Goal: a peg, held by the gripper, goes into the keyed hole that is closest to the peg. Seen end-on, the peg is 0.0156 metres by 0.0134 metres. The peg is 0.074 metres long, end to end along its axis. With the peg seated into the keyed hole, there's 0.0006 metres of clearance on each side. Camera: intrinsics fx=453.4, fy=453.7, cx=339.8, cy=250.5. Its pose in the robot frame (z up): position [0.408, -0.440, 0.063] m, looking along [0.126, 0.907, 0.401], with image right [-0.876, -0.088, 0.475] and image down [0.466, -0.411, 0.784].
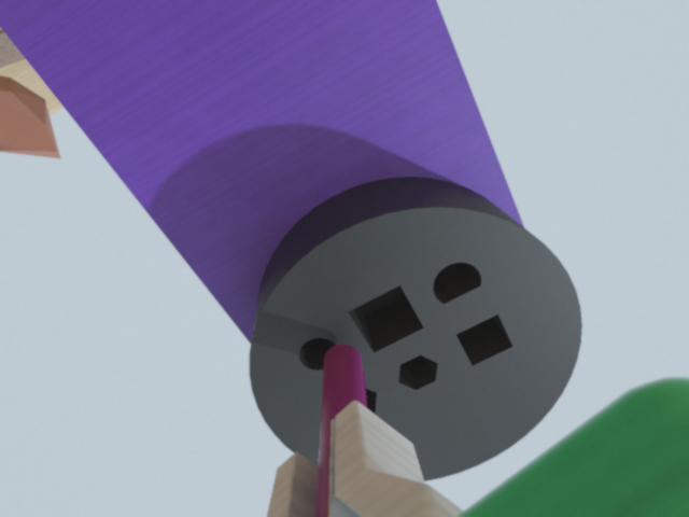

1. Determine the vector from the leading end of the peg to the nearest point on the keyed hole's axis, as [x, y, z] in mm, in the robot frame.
[8.1, 0.0, -2.7]
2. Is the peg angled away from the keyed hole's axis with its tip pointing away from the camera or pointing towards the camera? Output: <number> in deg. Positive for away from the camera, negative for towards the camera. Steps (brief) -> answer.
If it were straight, the peg would be seen about 38° from end-on
It's seen about 34° from end-on
Its tail end leans 38 - 34 = 4° towards the camera, so its tip points away from the camera
Answer: 4
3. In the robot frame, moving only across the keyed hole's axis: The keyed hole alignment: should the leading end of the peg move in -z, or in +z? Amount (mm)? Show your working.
Move right ≈ -8.5 mm, along [-0.91, 0.00, 0.40]
Move away from the camera ≈ 0.8 mm, along [0.40, 0.00, 0.91]
z: -8.5 × 0.4 + 0.8 × 0.91 = -2.7 mm
Answer: -z, 2.7 mm
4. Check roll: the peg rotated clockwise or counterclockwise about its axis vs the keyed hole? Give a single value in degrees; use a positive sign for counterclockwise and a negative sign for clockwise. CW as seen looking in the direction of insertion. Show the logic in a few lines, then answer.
Across its tip, its midline runs from (326, 347) to (358, 372)
Matched to the keyed hole, that would run from (332, 343) to (353, 376)
So it's rolled about 19° counterclockwise
Answer: 19
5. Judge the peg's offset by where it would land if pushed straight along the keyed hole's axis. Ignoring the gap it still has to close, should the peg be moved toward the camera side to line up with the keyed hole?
No
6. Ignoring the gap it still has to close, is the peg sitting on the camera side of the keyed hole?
Yes
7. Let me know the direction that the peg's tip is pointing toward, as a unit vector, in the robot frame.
[-0.04, 0.99, 0.11]
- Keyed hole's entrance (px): (318, 354)
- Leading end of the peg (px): (342, 360)
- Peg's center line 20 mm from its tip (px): (343, 396)
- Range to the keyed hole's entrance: 17.2 cm
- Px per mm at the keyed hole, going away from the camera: 2.2
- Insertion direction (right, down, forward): [-0.09, -0.41, 0.91]
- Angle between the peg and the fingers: 0 deg
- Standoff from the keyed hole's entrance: 6.2 mm
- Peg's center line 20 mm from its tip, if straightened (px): (348, 400)
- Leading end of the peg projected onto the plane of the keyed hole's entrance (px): (341, 349)
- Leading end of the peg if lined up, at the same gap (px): (319, 365)
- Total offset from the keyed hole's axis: 8.5 mm
